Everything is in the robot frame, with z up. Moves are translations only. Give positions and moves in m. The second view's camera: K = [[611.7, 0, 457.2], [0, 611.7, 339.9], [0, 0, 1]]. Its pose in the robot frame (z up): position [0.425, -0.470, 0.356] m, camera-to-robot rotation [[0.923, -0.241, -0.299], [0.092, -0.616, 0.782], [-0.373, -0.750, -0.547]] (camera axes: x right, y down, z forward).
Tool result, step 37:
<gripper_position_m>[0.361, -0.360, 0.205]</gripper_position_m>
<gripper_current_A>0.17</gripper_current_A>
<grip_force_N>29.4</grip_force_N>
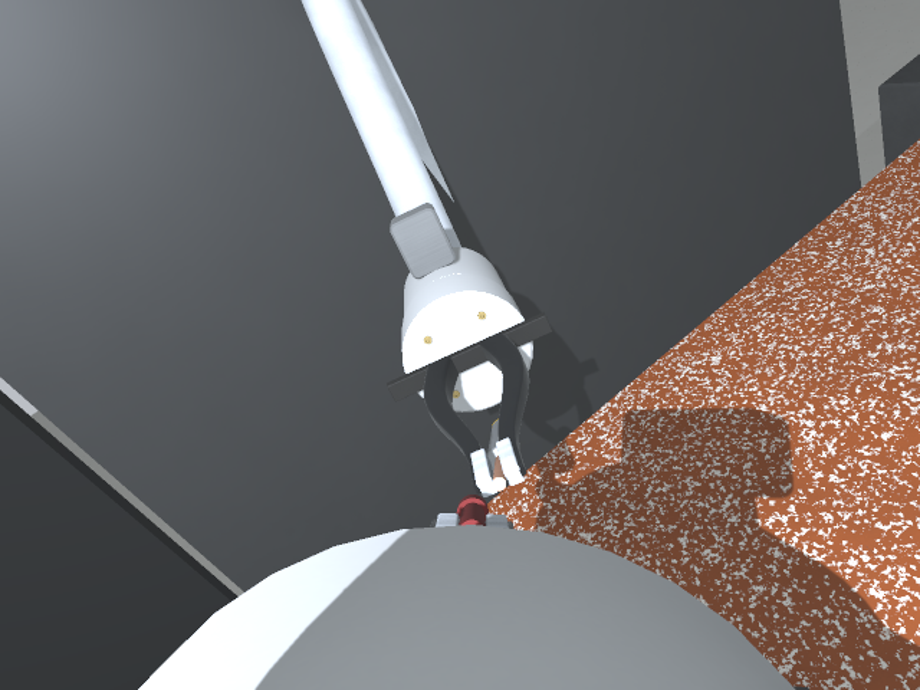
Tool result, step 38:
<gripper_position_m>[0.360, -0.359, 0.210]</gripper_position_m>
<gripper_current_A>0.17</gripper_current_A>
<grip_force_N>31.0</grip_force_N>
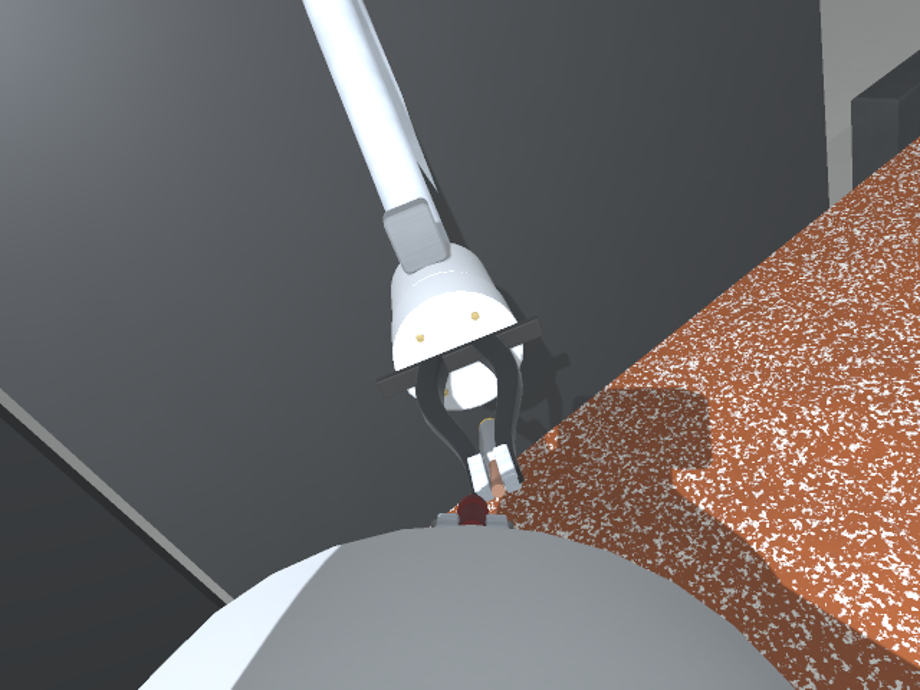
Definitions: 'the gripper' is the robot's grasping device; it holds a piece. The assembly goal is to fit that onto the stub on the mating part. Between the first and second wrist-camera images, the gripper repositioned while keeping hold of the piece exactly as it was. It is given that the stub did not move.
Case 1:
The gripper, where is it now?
[0.360, -0.359, 0.210]
